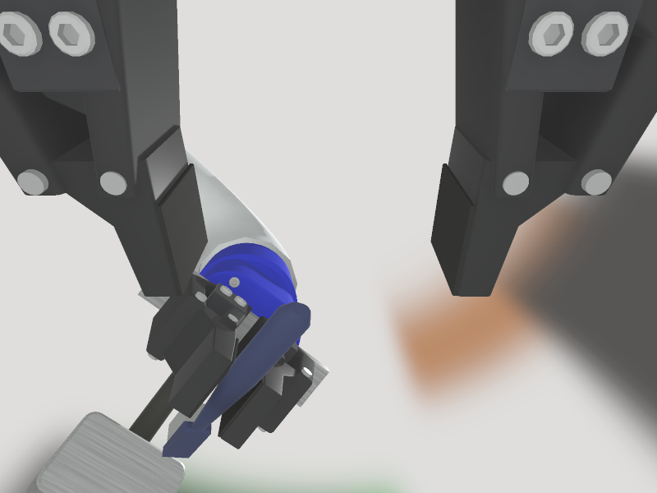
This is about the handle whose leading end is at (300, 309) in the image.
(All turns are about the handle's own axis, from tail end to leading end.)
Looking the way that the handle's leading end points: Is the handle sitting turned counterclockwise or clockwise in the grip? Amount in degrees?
24 degrees clockwise
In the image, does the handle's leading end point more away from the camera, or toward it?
toward
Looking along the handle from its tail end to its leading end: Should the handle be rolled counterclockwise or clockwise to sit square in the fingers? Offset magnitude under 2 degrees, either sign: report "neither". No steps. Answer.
counterclockwise
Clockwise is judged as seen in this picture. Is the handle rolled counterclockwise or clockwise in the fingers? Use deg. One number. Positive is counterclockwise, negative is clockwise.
24
